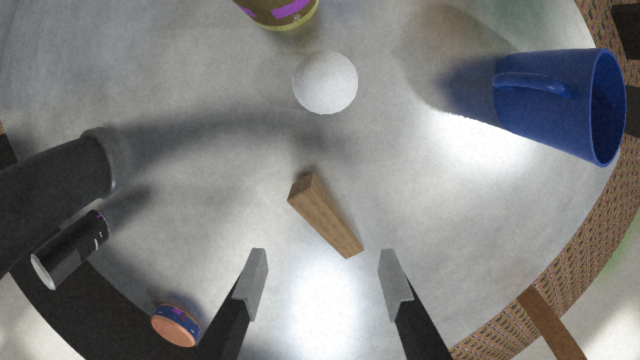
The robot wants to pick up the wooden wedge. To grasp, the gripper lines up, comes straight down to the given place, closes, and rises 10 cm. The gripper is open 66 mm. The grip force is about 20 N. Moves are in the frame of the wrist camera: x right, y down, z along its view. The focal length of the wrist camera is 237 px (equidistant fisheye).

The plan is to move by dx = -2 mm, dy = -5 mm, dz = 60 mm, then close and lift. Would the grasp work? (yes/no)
no
